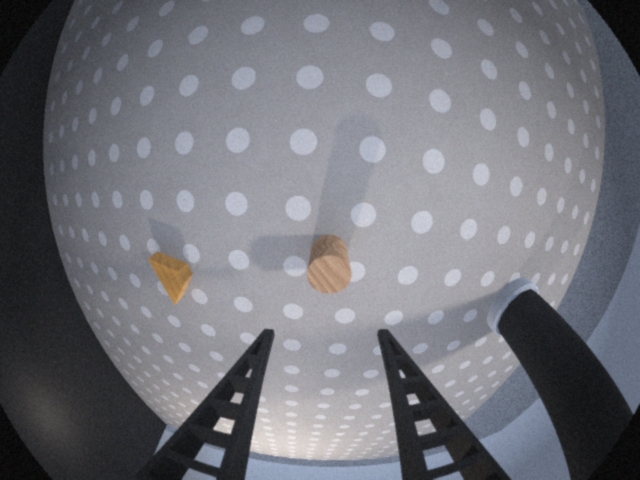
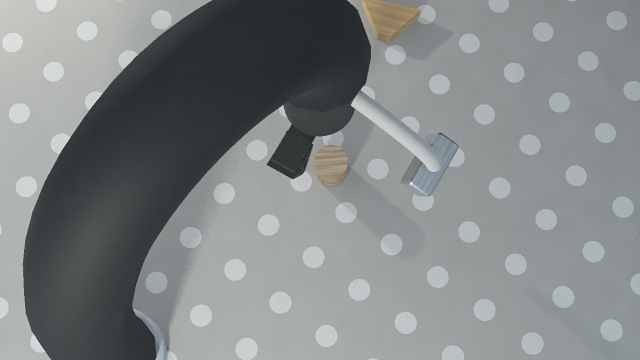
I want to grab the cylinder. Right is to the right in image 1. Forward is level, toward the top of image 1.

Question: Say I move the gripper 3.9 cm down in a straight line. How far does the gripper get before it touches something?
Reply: All the way
